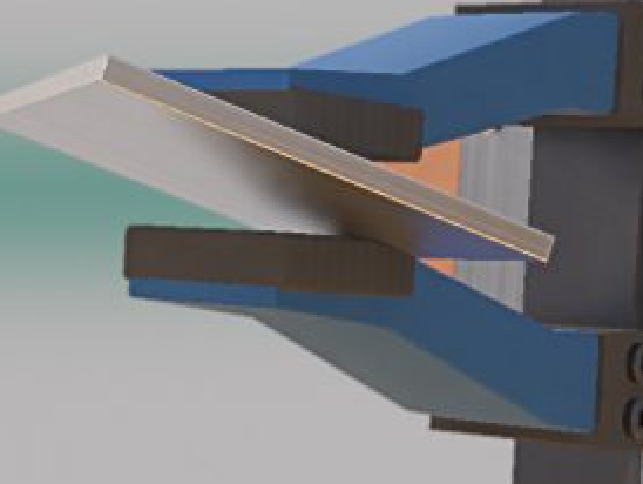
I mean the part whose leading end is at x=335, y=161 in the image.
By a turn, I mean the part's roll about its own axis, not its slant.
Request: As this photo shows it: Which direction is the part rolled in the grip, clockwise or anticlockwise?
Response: Clockwise

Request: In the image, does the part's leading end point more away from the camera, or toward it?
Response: Toward
